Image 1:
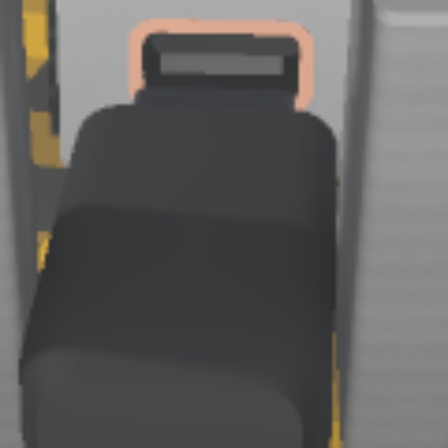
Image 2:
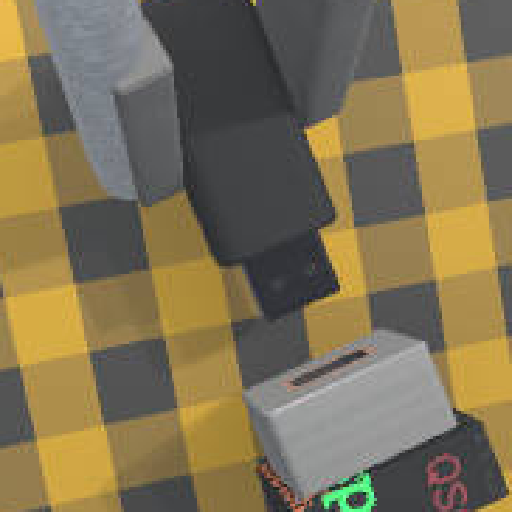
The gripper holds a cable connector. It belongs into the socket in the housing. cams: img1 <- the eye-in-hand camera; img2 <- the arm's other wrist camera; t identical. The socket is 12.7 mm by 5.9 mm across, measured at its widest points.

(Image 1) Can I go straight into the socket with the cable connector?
Yes. It's lined up and straight, so slide it straight in.
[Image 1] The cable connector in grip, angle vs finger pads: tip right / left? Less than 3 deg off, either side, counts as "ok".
Right
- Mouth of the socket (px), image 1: (220, 68)
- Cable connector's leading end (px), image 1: (214, 121)
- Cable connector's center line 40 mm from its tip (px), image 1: (179, 372)
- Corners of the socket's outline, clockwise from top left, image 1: (142, 31), (300, 35), (298, 103), (143, 100)
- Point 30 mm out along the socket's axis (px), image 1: (201, 227)
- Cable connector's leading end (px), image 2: (301, 304)
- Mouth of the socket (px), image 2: (328, 368)
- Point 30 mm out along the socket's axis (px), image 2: (254, 189)
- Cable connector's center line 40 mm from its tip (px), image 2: (201, 57)
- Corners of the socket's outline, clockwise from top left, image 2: (286, 382), (358, 349), (370, 354), (296, 388)
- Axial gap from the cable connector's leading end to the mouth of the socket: 10.9 mm
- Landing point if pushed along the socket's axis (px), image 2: (328, 368)
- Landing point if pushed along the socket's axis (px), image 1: (220, 68)
